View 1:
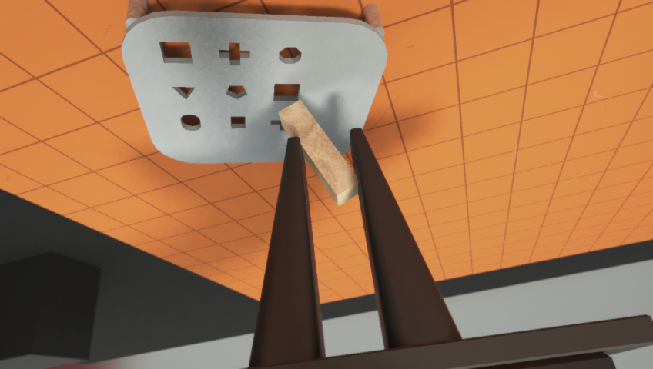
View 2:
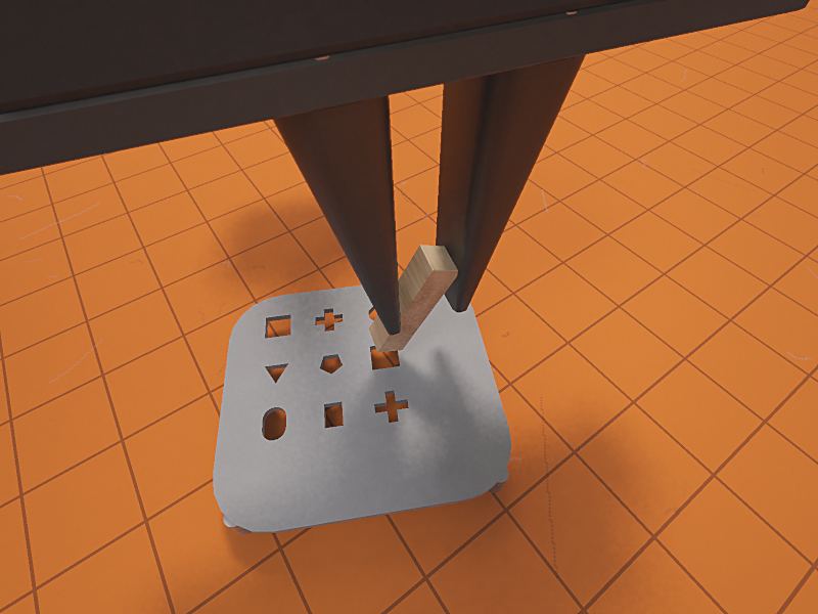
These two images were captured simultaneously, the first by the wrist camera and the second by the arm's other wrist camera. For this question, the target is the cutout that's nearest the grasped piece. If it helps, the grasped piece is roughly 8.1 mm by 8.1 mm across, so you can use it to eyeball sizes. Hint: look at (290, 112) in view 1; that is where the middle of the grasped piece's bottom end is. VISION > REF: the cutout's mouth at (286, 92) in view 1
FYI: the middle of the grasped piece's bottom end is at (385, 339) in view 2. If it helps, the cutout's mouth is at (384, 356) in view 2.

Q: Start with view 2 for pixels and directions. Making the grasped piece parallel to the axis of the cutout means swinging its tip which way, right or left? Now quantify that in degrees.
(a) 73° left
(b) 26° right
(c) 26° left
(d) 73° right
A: b
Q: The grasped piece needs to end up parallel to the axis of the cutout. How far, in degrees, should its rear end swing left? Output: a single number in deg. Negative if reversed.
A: 26
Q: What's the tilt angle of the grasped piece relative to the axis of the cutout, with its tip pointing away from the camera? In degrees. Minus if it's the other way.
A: -2
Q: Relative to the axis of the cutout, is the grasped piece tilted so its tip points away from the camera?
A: no
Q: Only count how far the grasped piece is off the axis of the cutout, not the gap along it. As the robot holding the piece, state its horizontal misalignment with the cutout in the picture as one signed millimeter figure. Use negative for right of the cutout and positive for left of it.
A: -1 mm
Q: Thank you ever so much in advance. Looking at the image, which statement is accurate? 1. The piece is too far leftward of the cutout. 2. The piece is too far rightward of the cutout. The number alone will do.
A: 2
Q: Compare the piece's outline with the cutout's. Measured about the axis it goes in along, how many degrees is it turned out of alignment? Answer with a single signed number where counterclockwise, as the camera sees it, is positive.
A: +13 degrees
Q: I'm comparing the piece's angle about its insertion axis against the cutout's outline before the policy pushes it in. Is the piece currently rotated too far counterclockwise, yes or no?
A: Yes.
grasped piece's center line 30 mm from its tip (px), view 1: (341, 183)
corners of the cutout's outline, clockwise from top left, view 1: (274, 83), (300, 83), (297, 100), (273, 100)
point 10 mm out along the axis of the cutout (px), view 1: (288, 116)
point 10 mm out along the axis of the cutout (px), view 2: (382, 338)
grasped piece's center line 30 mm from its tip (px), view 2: (432, 270)
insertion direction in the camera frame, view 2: [0.01, 0.60, 0.80]
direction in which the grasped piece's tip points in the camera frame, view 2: [-0.42, 0.61, 0.67]
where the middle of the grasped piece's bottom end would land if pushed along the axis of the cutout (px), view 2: (386, 355)
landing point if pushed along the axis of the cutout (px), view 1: (288, 91)
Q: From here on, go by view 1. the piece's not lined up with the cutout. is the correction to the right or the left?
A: to the left
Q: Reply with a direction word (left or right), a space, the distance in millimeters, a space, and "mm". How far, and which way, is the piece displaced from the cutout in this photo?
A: right 1 mm
